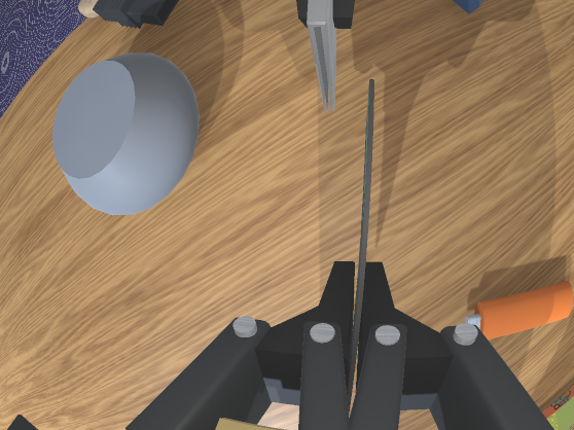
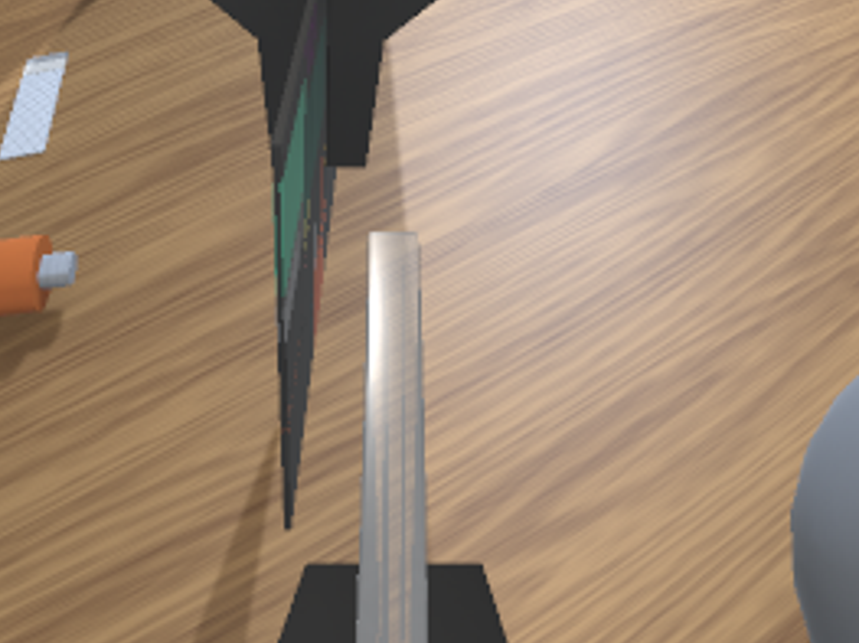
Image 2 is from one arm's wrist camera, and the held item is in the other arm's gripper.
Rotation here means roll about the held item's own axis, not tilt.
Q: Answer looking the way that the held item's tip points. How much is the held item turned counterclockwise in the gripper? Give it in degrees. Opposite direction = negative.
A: 0

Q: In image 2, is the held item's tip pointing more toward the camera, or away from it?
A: Toward
